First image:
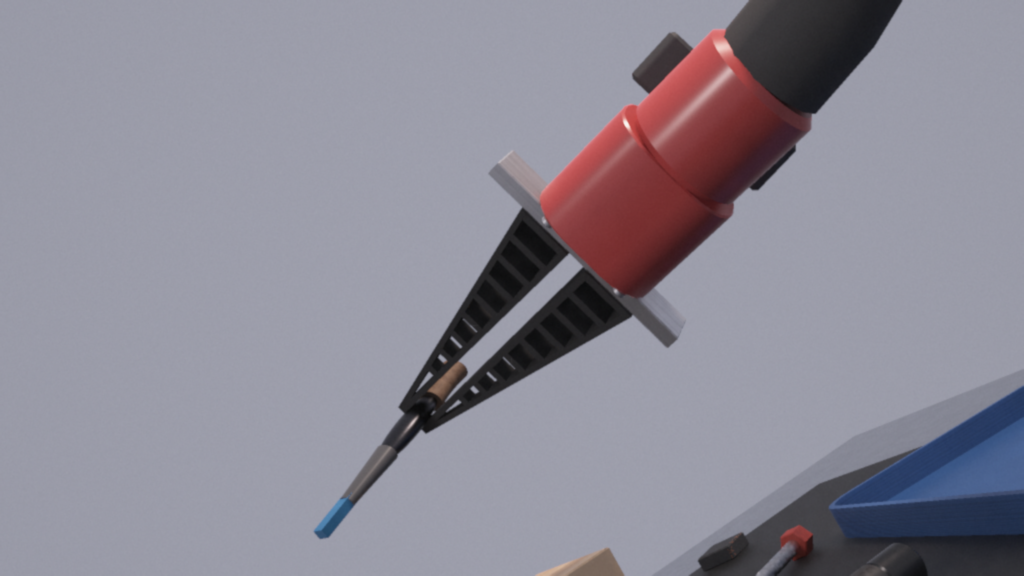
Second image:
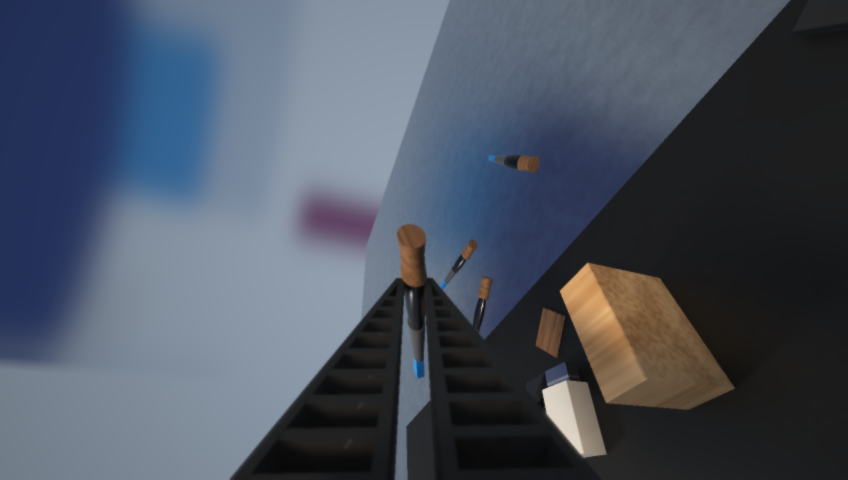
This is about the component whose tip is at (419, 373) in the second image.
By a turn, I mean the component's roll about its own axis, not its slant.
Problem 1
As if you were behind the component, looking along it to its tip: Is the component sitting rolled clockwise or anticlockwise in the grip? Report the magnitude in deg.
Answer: Anticlockwise, 17 degrees

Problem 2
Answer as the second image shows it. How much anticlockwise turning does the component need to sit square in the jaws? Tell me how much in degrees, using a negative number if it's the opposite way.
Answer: -17

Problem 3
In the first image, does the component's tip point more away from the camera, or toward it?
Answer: Toward
